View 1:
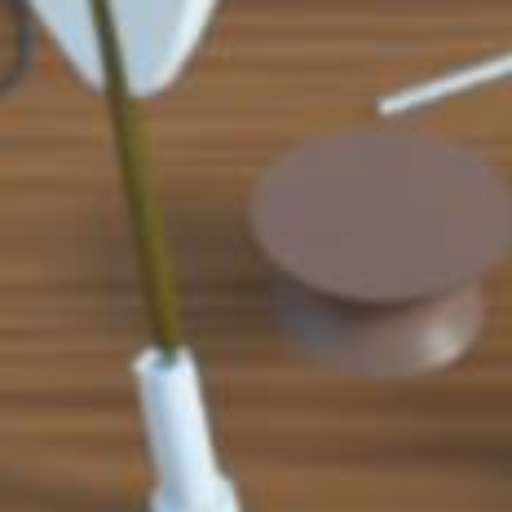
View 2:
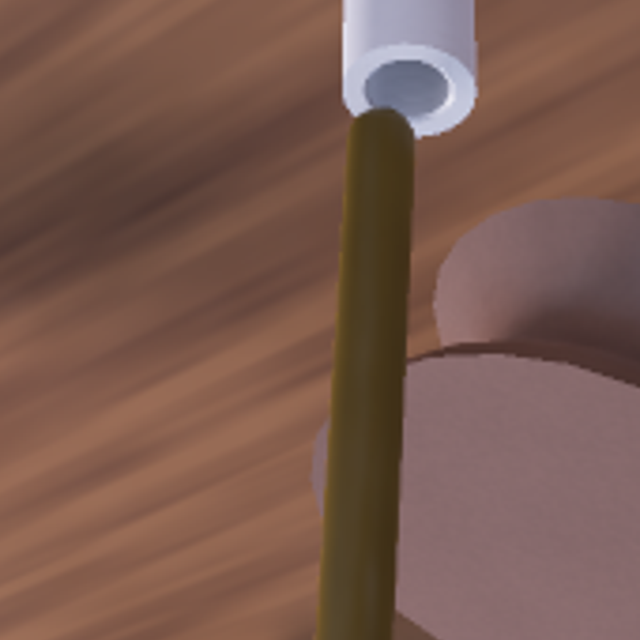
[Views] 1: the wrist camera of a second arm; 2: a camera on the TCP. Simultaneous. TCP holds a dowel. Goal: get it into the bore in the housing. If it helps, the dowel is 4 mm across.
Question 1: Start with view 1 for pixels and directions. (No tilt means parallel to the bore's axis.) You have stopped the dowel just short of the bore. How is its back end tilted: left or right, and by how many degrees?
Right, 2°

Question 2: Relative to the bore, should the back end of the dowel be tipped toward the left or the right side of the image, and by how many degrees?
Toward the left side, 2 degrees

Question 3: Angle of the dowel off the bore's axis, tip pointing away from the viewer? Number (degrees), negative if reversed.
+1

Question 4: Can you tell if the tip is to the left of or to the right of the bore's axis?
Right

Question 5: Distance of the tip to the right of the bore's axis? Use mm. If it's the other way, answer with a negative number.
+1.3

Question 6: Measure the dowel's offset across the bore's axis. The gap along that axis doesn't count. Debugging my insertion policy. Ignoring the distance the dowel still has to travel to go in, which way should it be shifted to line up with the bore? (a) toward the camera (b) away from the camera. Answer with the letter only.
b

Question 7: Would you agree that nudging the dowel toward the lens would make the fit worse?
Yes
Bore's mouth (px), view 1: [162, 361]
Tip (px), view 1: [169, 353]
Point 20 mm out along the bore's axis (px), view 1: [135, 236]
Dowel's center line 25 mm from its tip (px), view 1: [140, 195]
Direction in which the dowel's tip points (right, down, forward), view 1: [0.19, 0.88, 0.44]
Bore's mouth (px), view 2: [409, 91]
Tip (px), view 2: [383, 116]
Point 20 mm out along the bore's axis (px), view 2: [407, 362]
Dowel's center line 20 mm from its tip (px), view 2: [368, 392]
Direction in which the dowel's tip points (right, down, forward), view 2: [-0.03, -0.86, 0.51]
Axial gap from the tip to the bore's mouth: 1.5 mm
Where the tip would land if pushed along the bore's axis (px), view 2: [383, 97]
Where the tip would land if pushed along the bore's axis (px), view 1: [171, 362]

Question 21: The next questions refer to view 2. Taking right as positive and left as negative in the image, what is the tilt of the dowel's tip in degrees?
2°

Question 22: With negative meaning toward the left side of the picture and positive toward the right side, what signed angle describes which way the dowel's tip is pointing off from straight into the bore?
+2°
